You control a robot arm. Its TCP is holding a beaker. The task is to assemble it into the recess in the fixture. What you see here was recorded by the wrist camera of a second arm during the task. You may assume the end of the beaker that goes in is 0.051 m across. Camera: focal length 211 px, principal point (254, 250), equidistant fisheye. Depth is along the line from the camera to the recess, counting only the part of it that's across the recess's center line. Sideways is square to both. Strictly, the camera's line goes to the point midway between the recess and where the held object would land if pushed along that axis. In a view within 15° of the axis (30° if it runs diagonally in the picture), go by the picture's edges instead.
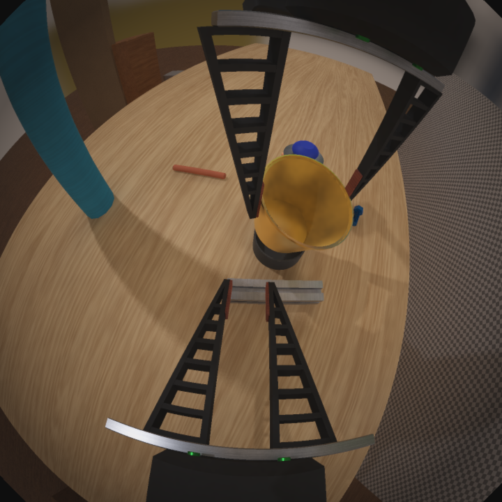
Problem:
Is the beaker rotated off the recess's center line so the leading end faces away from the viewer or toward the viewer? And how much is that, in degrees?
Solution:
4 degrees away
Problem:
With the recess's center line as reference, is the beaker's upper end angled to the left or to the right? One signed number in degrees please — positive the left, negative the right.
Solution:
-14
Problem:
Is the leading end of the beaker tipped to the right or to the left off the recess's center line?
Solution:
Left
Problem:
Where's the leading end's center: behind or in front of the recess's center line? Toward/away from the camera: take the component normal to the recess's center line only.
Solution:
In front
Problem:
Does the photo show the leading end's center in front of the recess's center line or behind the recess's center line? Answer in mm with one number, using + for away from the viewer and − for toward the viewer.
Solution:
-8.4
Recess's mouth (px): (281, 235)
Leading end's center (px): (282, 225)
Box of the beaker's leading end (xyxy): [254, 199, 307, 253]
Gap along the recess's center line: 30.8 mm
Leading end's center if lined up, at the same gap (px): (287, 219)
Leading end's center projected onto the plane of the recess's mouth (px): (276, 241)
